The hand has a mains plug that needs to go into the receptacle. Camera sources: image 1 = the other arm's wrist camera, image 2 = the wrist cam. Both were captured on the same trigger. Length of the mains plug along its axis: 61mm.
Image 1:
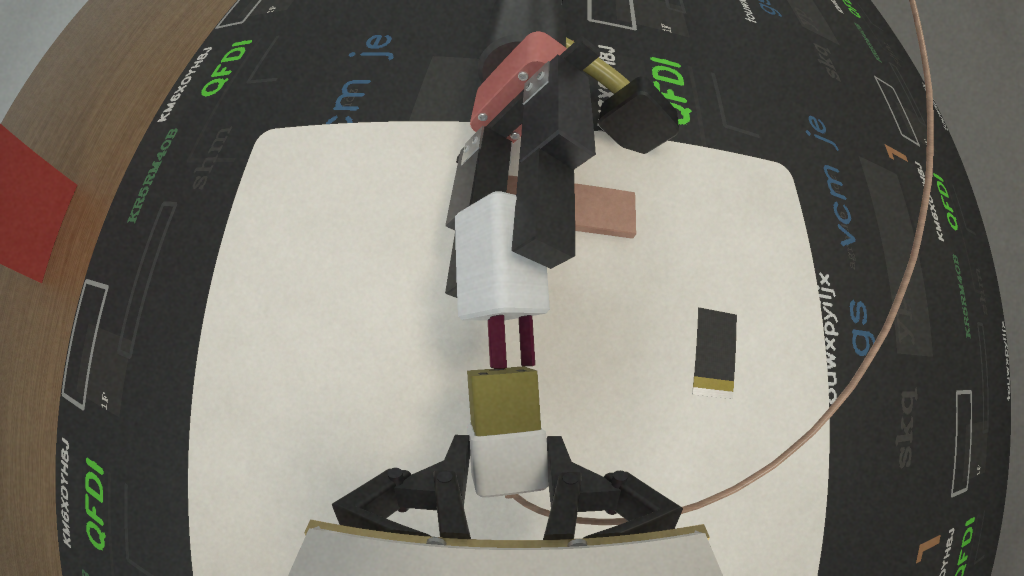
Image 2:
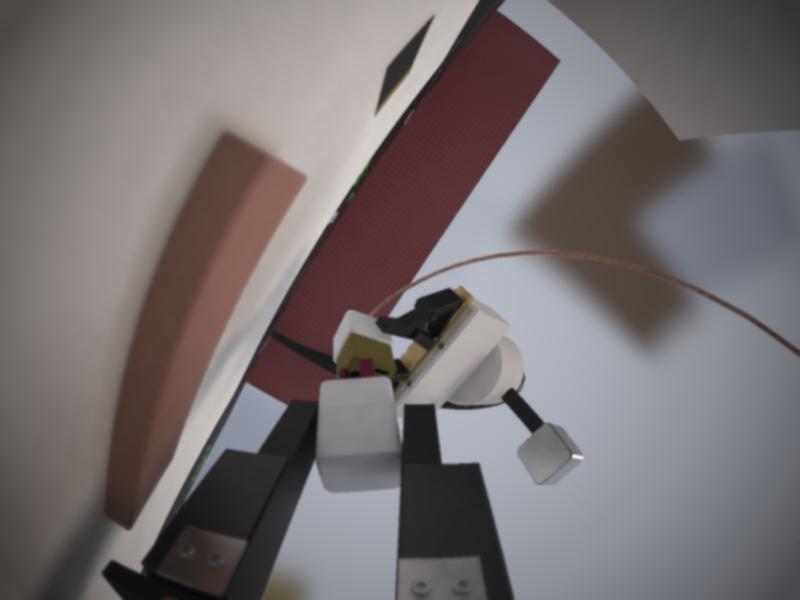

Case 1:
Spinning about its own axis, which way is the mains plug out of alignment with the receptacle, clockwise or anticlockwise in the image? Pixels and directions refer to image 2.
It's out anticlockwise.
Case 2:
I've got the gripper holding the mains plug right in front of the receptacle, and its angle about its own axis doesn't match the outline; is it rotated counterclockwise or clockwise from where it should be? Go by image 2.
It's rotated 28° counterclockwise from where it should be.
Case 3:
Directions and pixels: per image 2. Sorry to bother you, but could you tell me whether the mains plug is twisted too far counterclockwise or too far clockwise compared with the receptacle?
Counterclockwise
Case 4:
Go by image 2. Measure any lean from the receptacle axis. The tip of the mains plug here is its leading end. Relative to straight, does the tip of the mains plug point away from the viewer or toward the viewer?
away
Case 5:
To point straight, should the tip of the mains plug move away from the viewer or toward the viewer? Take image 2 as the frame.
toward
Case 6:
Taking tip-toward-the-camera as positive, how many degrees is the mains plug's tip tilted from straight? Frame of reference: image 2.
-2 degrees
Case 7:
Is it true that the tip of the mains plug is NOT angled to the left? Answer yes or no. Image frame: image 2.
yes
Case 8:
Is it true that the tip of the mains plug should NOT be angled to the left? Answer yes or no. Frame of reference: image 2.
no
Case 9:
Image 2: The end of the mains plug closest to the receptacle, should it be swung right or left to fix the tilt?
It should be swung left.
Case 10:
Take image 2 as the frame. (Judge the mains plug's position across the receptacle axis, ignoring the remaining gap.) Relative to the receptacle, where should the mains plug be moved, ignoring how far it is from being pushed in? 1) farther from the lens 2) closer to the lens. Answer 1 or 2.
1
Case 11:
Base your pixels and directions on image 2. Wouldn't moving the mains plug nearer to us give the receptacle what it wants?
No
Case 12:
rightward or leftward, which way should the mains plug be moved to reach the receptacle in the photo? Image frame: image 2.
rightward
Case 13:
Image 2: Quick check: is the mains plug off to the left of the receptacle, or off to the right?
It's off to the left.
